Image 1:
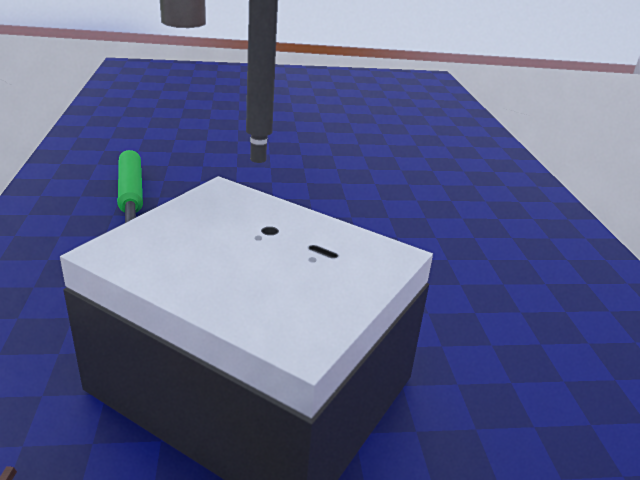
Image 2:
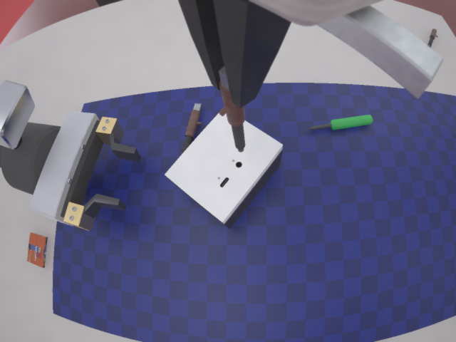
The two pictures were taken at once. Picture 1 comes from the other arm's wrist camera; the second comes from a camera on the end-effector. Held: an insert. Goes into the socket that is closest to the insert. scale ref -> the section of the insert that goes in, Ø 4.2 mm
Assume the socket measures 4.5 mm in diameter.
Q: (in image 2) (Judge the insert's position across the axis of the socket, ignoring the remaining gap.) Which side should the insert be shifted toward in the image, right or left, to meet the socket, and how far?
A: Left, 4 mm
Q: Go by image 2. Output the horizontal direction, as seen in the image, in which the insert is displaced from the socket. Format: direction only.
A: right
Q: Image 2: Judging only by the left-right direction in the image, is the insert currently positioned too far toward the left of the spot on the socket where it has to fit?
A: No
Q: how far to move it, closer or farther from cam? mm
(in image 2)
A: closer, 3 mm
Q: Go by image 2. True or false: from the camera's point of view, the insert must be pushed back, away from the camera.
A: False
